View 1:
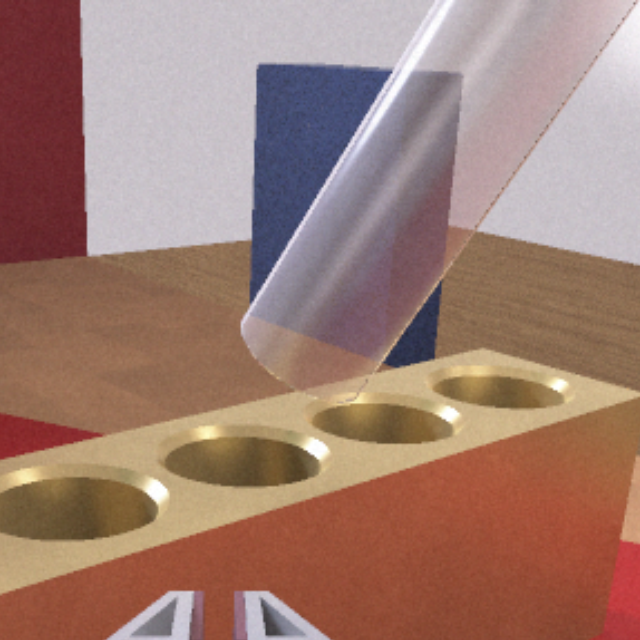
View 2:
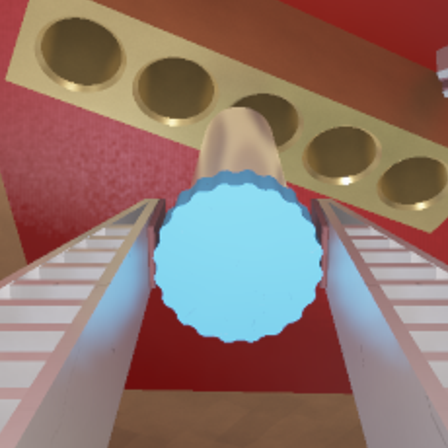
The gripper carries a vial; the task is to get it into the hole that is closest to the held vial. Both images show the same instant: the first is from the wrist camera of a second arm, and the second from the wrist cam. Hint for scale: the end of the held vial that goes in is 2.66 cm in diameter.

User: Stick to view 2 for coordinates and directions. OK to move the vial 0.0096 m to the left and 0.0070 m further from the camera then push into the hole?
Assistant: No. That move goes the wrong way. Tilt the vial's rear end 30.0° further from the camera, pivoting on its tip. Move the vial 0.0096 m to the right and 0.0070 m further from the camera. Then push it straight in.
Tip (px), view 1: [298, 361]
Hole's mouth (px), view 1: [243, 453]
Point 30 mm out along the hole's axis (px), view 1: [247, 299]
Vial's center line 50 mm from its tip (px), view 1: [450, 130]
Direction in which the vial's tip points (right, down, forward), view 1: [-0.47, 0.69, 0.55]
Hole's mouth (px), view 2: [262, 125]
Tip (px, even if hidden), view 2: [238, 140]
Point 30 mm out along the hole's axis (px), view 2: [264, 176]
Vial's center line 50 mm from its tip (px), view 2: [238, 170]
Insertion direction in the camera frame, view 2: [0.00, -0.68, 0.73]
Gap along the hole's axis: 0.0169 m
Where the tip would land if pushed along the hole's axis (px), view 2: [238, 113]
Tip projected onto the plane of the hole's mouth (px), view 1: [294, 443]
